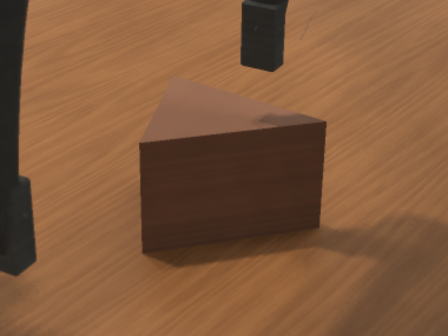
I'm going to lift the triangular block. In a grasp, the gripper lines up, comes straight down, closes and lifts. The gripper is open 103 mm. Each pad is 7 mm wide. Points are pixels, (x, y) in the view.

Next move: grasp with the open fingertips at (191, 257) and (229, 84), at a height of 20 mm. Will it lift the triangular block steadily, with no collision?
Yes
